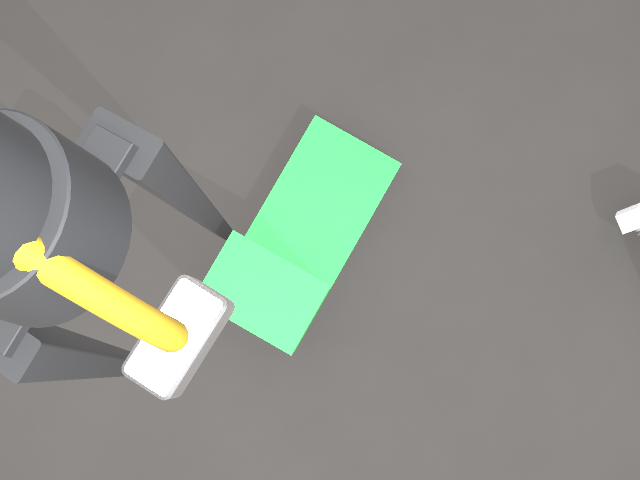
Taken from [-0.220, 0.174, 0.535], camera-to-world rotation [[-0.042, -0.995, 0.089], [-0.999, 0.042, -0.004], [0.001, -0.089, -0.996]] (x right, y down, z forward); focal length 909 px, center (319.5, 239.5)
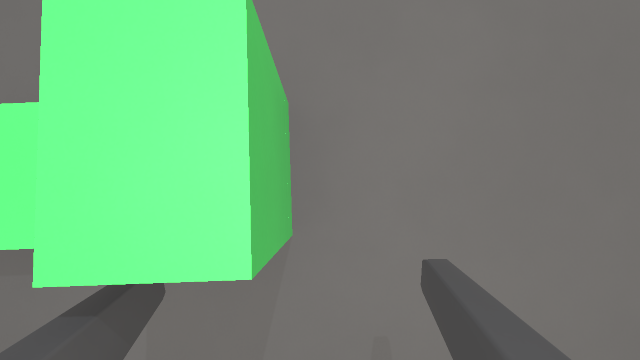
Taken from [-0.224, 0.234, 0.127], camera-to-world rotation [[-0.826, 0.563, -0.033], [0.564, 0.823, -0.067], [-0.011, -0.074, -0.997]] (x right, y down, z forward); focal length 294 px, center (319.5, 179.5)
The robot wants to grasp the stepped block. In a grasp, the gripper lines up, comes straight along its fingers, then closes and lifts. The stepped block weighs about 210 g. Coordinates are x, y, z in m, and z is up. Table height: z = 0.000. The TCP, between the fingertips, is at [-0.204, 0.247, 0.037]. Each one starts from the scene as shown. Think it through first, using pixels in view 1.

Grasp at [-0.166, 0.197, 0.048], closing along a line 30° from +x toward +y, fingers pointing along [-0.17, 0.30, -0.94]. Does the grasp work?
Open fingertips: [235, 163] and [310, 284]
Their height above the table: 0.048 m
Way in: a finger hits the stepped block at [327, 284].
Answer: No

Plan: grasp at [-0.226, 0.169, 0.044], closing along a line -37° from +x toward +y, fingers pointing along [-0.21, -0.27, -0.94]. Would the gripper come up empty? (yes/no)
Open fingertips: [288, 392] and [370, 274]
Their height above the table: 0.044 m
Way in: clear.
The fingers overlap it by 0.031 m from their tips.
Width at the pads: 0.040 m
Once gripped, the pads press on it head-on.
Weight: about 210 g
Center of mass: [282, 268]
The pads can hold that.
Answer: no
